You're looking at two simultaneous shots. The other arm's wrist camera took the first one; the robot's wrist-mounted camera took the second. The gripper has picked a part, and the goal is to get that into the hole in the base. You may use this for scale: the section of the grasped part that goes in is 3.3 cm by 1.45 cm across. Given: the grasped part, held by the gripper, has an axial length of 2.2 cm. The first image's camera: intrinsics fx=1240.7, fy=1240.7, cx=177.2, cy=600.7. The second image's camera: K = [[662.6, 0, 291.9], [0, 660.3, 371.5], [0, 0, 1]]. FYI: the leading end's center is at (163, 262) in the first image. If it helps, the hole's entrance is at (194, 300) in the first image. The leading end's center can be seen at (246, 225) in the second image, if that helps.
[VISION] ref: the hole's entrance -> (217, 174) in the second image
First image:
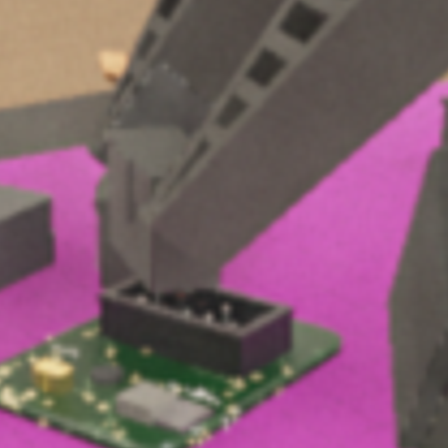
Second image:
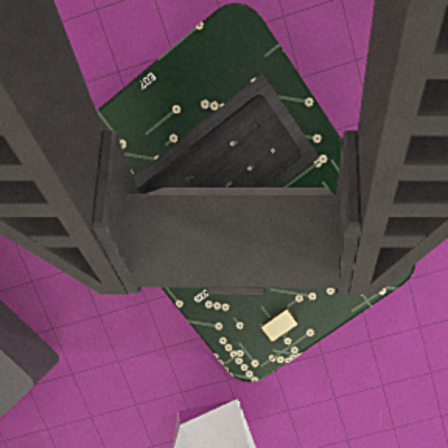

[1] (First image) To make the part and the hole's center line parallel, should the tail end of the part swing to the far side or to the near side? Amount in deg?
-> near side, 1°
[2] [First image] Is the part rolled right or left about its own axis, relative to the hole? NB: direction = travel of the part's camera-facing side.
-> left
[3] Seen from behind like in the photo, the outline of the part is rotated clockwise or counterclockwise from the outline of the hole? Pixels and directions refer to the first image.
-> clockwise
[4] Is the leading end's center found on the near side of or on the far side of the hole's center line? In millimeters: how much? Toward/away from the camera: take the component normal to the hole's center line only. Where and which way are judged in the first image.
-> near side, 9.0 mm
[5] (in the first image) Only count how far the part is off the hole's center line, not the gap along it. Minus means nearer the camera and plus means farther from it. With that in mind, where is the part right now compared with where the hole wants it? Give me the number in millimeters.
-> -9.0 mm
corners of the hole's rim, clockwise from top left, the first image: (112, 292), (155, 273), (279, 307), (238, 329)
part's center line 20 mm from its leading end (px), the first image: (163, 162)
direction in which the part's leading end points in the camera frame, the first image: [-0.01, 0.83, 0.56]
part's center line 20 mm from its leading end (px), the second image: (235, 240)
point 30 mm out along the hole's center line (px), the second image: (195, 186)
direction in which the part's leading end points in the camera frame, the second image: [0.03, -0.33, 0.94]
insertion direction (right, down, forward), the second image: [0.01, -0.35, 0.94]
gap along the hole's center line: 11.5 mm
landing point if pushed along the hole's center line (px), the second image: (250, 218)
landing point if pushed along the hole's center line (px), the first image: (163, 316)
